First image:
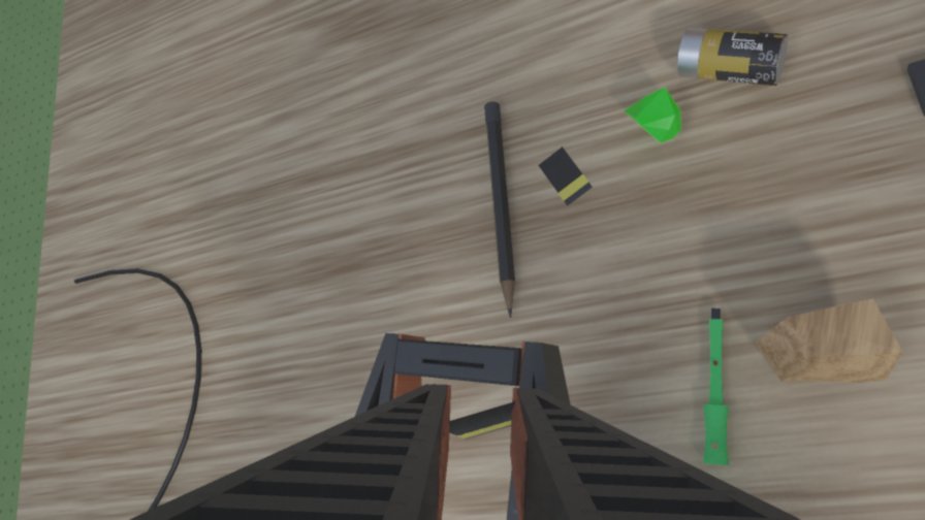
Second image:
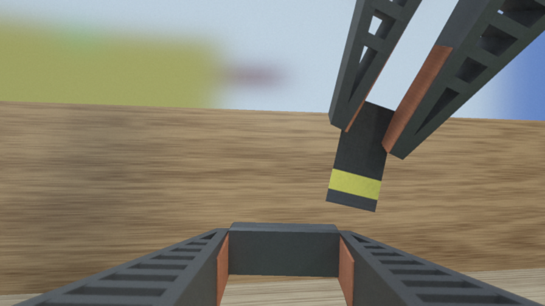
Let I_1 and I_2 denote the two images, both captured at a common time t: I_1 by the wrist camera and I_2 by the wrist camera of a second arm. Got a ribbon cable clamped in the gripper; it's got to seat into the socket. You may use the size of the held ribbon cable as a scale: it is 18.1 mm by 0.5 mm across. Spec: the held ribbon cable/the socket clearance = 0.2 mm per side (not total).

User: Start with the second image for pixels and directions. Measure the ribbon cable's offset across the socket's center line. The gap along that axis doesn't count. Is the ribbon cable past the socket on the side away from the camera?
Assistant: No
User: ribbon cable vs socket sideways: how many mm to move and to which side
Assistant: 21.4 mm, left
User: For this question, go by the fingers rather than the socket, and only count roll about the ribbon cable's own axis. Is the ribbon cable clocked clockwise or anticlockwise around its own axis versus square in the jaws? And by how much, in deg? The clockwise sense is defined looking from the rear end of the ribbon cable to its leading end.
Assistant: 17 degrees anticlockwise
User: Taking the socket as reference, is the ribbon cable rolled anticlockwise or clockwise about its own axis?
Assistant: Anticlockwise
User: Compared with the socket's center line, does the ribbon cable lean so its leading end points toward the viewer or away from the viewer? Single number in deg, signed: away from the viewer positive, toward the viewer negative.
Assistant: -8
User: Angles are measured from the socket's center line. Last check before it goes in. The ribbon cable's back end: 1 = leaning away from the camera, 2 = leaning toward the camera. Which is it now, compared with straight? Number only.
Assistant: 1
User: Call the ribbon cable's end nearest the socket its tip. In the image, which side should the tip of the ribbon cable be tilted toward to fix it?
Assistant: Right
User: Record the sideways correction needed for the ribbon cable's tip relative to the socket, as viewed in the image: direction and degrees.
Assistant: Right, 11°
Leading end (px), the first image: [501, 428]
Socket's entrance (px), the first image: [452, 363]
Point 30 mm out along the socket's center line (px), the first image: [395, 354]
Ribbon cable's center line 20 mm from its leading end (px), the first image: [486, 420]
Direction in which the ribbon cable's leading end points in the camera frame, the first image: [0.22, 0.31, 0.93]
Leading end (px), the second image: [350, 206]
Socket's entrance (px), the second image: [284, 226]
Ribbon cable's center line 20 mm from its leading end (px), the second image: [364, 143]
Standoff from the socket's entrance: 9.8 mm
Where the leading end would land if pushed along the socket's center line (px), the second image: [349, 238]
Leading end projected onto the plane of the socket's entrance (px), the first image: [516, 427]
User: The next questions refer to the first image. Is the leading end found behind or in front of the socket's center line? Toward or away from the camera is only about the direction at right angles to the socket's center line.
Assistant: In front
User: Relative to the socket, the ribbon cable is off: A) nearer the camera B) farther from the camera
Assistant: A
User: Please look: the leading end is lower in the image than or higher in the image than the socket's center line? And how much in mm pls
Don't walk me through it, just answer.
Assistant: 15.6 mm lower
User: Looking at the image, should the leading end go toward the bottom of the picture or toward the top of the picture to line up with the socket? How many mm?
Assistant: 15.6 mm up
